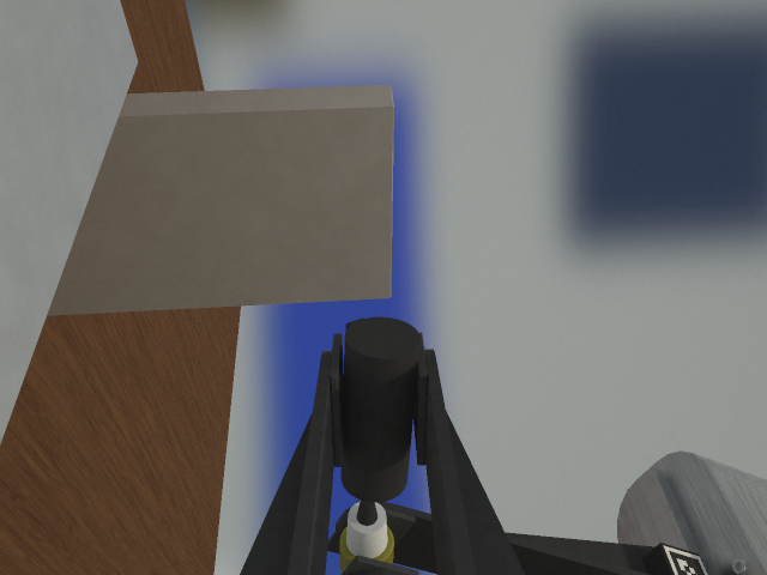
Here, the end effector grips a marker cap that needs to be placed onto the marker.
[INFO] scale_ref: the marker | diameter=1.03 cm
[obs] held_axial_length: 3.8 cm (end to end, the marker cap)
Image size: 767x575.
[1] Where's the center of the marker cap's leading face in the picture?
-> (374, 477)

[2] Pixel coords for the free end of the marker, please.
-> (367, 499)

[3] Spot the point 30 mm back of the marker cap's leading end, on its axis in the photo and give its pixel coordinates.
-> (380, 368)

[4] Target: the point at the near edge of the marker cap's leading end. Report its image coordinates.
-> (374, 503)

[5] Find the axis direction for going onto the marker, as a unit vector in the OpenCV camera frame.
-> [-0.02, 0.81, 0.58]

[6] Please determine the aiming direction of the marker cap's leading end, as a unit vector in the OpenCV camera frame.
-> [-0.05, 0.87, 0.48]

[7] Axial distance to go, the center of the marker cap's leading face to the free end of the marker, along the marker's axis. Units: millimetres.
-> 11.6 mm

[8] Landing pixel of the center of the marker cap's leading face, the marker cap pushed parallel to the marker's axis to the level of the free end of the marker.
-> (373, 510)

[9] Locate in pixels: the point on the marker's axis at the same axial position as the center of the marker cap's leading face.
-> (367, 467)

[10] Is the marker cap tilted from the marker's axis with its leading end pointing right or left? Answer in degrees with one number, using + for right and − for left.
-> -1.9

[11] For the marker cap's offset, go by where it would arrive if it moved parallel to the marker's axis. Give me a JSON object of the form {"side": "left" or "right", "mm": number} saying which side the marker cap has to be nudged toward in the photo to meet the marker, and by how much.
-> {"side": "left", "mm": 1.6}

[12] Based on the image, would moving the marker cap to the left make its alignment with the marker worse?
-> No

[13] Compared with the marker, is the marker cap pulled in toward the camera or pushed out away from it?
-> Pulled in

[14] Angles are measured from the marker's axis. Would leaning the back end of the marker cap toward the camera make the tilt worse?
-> No

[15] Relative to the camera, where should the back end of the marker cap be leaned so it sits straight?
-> Toward the camera
